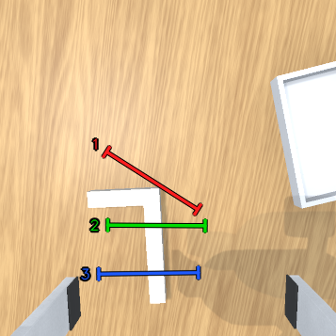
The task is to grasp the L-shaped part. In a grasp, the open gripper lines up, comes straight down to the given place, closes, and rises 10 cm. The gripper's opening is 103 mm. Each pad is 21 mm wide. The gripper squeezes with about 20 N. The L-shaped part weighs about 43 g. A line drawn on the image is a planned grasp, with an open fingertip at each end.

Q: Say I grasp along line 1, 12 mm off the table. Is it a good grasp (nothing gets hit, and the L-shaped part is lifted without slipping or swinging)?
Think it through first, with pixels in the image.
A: Open fingertips: (106, 151) and (197, 209)
Way in: clear.
The fingers overlap it by 6 mm from their tips.
They meet a corner or a slope.
That's too steep for friction to hold.
Answer: No.
